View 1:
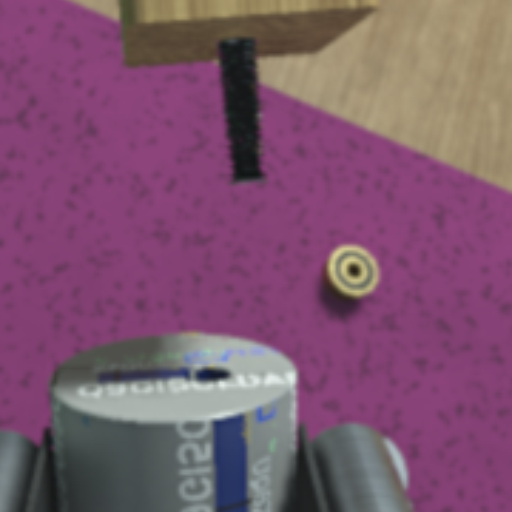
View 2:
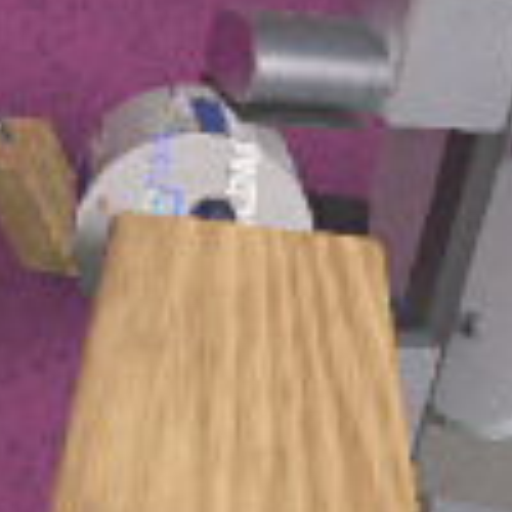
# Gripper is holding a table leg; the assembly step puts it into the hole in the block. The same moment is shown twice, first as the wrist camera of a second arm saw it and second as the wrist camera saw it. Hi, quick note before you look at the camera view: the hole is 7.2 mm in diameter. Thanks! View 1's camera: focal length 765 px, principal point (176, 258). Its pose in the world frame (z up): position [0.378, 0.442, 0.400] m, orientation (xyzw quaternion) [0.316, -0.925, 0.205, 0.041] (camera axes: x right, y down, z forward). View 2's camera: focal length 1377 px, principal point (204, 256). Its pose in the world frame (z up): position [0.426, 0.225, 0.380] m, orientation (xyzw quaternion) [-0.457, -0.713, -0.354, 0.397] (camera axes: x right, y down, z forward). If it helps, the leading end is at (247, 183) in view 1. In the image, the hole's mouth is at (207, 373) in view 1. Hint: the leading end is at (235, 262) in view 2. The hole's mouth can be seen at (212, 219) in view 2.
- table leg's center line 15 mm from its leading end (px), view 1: (239, 76)
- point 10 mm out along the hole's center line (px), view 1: (205, 309)
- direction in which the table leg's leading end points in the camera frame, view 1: [0.09, 0.99, 0.09]
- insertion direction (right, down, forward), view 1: [0.03, 0.98, 0.20]
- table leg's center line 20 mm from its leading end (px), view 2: (231, 342)
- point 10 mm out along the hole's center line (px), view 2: (218, 247)
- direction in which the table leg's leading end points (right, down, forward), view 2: [0.04, -0.47, 0.88]
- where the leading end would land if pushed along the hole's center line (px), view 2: (216, 178)
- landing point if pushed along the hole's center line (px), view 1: (250, 370)
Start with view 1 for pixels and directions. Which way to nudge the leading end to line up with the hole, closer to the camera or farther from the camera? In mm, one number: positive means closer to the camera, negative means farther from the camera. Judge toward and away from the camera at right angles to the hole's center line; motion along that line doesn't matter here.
1.1
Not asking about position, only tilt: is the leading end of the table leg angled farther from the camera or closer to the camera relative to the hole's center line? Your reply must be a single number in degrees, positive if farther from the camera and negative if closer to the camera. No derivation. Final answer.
-7
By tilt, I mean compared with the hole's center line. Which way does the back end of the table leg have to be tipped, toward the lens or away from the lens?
Toward the lens
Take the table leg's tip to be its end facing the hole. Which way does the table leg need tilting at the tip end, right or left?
Left
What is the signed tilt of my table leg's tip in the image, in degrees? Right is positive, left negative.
4°
